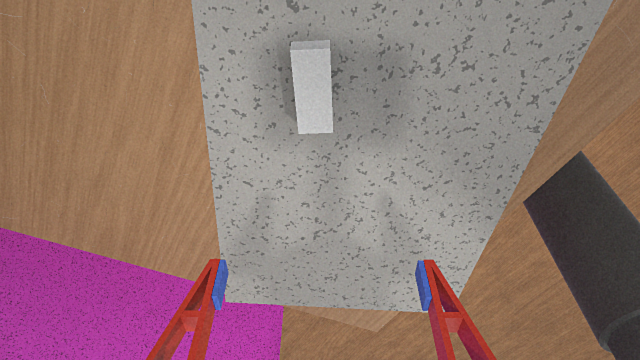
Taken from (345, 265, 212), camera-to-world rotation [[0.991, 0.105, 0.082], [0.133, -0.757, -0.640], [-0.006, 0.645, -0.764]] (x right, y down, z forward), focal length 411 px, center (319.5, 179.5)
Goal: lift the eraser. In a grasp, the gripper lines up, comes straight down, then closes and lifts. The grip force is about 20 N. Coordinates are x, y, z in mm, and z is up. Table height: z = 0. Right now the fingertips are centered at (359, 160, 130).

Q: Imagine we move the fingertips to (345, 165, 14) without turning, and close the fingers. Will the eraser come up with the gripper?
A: No

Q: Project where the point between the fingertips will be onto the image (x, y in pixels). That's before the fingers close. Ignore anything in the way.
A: (295, 80)

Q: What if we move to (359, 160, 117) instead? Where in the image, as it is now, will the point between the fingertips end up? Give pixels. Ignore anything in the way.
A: (321, 235)

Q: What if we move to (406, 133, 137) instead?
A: (440, 342)

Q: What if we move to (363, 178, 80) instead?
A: (338, 133)

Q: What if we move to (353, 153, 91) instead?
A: (302, 196)

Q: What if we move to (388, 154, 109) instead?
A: (397, 237)

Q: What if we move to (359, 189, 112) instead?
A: (334, 160)

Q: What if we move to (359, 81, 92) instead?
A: (300, 302)
